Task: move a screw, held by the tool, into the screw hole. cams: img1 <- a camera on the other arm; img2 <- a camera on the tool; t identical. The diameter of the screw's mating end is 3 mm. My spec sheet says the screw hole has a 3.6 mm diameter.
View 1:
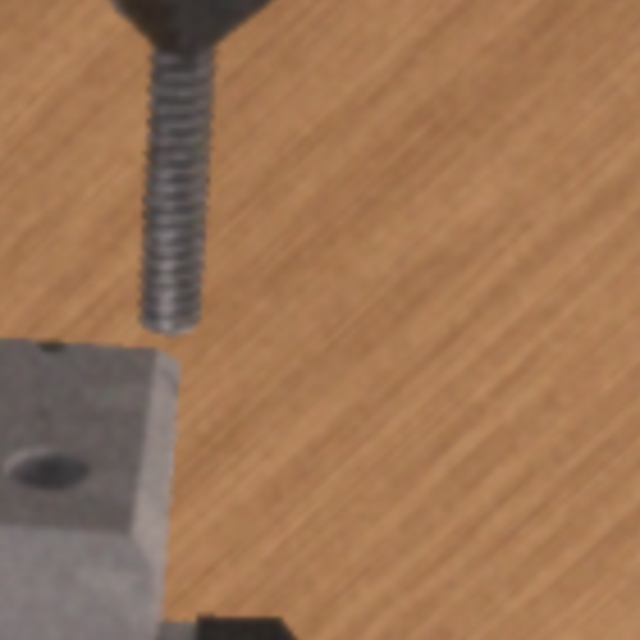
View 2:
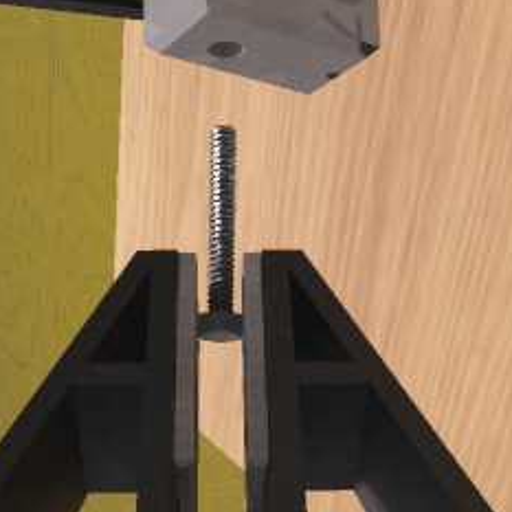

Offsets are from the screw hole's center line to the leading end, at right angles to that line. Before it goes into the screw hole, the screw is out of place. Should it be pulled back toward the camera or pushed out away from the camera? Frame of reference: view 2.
Pulled back
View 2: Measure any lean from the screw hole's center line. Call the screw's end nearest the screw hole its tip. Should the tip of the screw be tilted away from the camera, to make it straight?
No
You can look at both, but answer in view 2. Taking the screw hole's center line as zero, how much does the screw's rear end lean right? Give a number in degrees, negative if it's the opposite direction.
-1
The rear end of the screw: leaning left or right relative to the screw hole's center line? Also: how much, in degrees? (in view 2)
Left, 1 deg
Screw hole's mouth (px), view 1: (47, 468)
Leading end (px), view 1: (169, 322)
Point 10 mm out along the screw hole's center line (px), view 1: (55, 267)
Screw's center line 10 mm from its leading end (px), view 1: (180, 110)
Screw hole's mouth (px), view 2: (225, 50)
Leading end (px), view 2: (223, 130)
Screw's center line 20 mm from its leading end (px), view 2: (220, 304)
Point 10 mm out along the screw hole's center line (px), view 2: (226, 138)
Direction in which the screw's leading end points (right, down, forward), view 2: [0.01, -0.97, 0.23]
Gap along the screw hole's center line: 6.5 mm
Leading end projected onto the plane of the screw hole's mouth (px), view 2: (223, 75)
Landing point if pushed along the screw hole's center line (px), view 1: (160, 449)
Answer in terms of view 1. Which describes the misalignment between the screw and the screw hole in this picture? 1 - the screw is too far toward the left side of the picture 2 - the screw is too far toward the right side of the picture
2
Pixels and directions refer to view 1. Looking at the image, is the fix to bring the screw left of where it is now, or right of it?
The fix is to bring it left.
